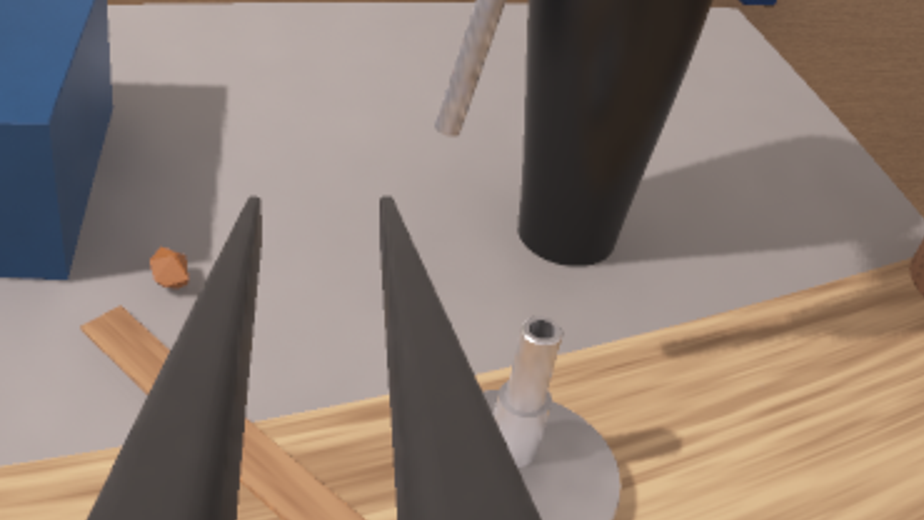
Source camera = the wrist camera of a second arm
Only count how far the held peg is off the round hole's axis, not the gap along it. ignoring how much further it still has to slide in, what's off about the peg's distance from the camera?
it's too far
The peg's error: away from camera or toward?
Away from the camera.
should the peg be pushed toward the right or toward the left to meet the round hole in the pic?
toward the right
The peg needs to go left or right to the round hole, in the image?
Right
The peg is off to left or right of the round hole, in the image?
Left
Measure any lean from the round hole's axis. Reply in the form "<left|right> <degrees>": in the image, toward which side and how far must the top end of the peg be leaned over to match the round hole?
left 9.5
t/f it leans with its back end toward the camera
false
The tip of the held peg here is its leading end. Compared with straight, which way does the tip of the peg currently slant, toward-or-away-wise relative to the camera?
Toward the camera
